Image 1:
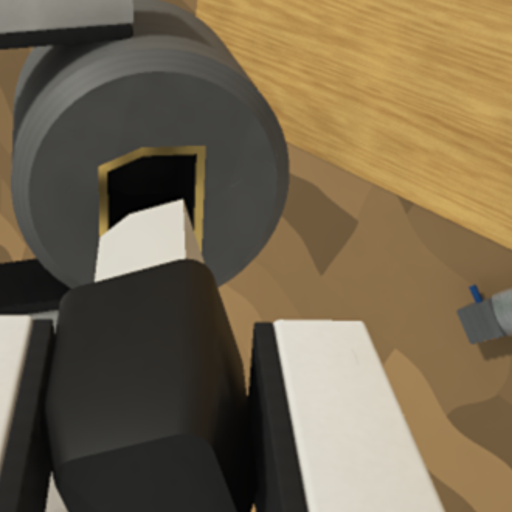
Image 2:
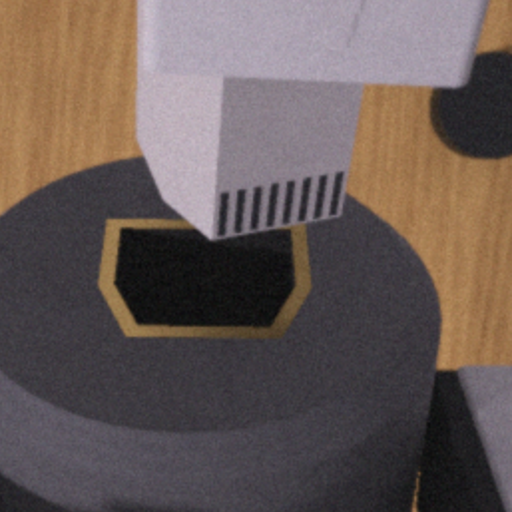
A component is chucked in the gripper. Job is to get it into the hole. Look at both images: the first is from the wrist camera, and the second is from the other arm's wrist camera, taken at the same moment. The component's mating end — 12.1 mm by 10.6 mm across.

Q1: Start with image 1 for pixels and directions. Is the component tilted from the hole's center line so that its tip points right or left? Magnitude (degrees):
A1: 8° right
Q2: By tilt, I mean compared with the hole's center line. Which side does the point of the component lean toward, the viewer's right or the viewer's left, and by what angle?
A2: The viewer's right, 8°
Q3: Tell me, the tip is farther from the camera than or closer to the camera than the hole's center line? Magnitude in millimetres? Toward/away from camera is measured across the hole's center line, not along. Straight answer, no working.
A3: 3 mm farther
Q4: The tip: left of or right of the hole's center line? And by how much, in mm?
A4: 1 mm left
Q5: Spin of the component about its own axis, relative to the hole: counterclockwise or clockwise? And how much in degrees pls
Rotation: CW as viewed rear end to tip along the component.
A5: 19° counterclockwise
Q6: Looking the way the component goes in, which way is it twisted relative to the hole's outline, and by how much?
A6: Counterclockwise, 19°
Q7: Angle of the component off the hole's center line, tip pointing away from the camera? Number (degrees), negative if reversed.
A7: -1
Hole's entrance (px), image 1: (151, 202)
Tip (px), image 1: (154, 254)
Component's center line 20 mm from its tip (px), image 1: (153, 356)
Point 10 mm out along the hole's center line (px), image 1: (162, 238)
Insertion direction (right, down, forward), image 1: [-0.12, -0.45, 0.88]
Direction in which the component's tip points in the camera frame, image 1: [0.01, -0.50, 0.87]
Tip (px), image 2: (248, 176)
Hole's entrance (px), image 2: (204, 275)
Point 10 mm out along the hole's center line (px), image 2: (205, 152)
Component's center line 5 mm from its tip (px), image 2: (254, 114)
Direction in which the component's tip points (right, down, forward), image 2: [-0.04, 0.72, 0.70]
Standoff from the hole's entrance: 9 mm
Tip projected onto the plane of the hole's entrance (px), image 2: (245, 281)
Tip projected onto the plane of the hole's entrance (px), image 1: (146, 222)
